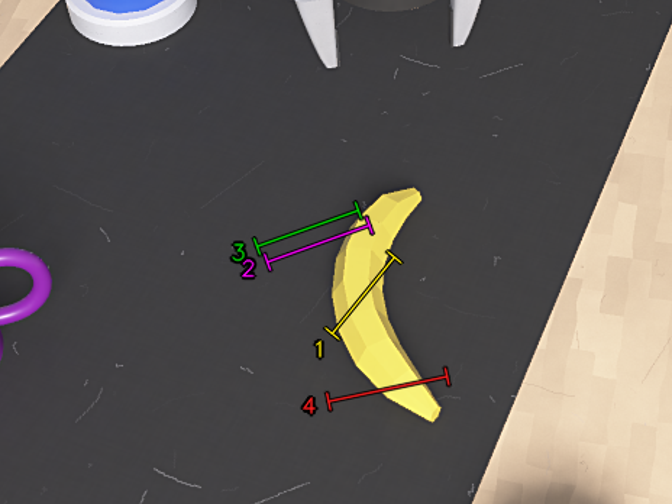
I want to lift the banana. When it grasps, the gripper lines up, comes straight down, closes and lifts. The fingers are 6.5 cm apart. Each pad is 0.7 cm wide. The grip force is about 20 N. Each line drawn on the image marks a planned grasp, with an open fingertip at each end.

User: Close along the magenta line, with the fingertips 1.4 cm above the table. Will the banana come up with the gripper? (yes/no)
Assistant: no
